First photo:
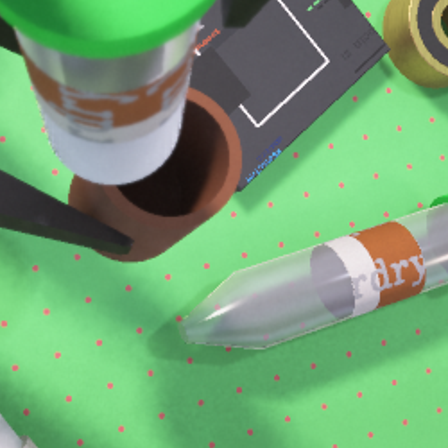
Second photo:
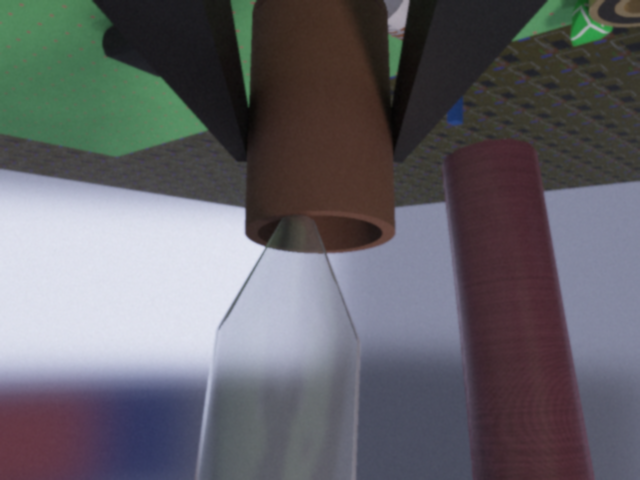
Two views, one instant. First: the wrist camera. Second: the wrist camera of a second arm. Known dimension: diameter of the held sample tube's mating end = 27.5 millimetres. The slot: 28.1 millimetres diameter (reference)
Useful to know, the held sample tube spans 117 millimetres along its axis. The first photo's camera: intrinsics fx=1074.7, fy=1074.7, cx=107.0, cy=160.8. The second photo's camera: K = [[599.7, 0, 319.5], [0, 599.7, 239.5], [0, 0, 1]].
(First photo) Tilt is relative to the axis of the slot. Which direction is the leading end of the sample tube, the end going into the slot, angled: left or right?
right

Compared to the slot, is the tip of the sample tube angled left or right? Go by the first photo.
Right.

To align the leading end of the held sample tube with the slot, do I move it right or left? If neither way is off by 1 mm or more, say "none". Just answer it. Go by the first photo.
right

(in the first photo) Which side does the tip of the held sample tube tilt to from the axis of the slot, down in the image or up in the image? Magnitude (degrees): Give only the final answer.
0°

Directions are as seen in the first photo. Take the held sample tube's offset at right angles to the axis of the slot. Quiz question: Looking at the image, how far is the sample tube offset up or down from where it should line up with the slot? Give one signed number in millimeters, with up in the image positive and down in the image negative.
+1.2 mm

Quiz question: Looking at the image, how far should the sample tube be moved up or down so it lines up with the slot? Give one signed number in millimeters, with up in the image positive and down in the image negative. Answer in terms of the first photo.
-1.2 mm

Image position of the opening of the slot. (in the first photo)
(168, 155)

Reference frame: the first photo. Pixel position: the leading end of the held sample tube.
(114, 147)

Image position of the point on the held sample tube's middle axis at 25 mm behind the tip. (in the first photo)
(112, 117)

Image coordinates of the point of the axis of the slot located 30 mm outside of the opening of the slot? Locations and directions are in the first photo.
(197, 121)

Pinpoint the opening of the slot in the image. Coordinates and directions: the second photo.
(319, 234)

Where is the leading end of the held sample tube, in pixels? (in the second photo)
(298, 222)

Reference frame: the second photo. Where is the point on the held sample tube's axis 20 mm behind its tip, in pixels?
(290, 315)

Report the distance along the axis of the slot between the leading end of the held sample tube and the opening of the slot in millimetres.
0.7 mm

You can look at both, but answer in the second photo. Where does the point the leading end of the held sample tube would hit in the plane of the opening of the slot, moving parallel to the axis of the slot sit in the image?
(298, 218)

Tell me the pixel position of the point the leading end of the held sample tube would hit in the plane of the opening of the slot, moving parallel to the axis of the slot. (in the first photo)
(113, 148)
